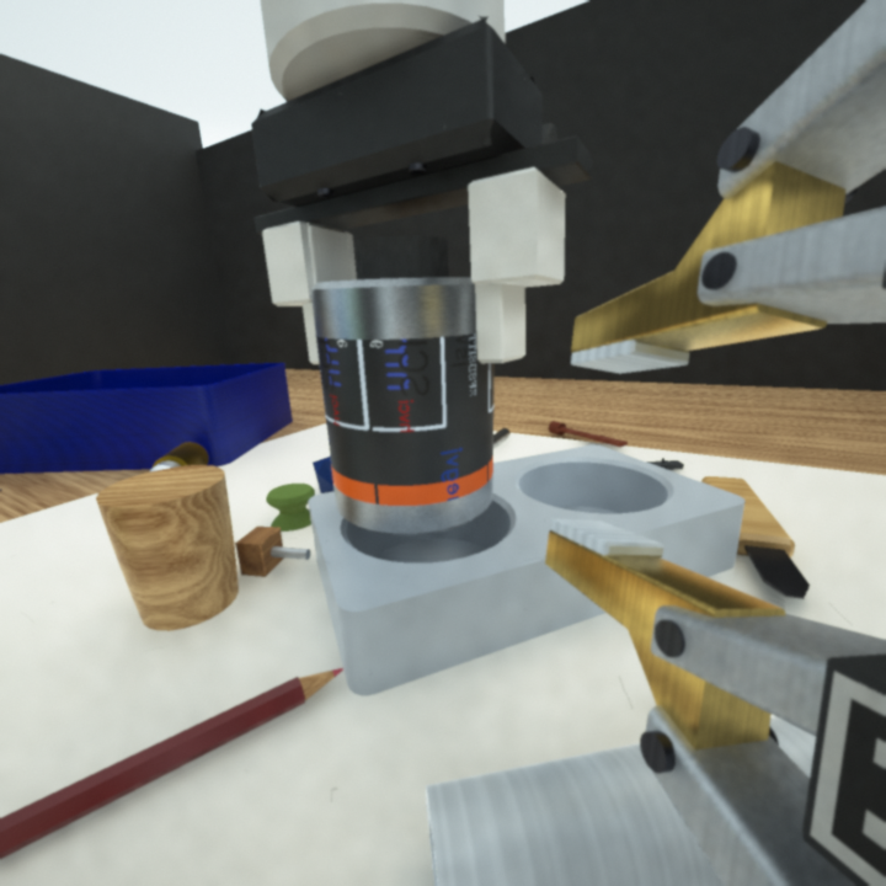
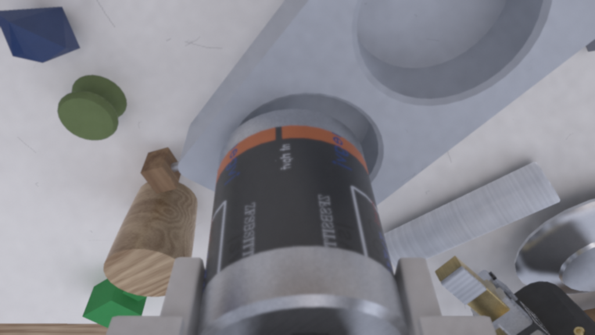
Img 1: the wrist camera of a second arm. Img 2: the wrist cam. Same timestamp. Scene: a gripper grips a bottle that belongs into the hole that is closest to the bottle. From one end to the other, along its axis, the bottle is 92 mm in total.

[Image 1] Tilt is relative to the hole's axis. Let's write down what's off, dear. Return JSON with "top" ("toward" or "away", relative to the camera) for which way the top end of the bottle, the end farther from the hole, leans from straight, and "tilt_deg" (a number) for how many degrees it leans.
{"top": "toward", "tilt_deg": 2.3}
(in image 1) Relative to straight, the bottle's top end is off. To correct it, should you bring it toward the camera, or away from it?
away
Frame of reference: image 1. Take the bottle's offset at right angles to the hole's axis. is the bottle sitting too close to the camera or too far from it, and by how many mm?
too far from the camera, 5.0 mm
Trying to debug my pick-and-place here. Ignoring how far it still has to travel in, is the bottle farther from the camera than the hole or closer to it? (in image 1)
Farther
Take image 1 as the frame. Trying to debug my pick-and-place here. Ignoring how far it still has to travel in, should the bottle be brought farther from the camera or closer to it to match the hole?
Closer
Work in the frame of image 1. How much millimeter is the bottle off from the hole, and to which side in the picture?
4.7 mm to the left
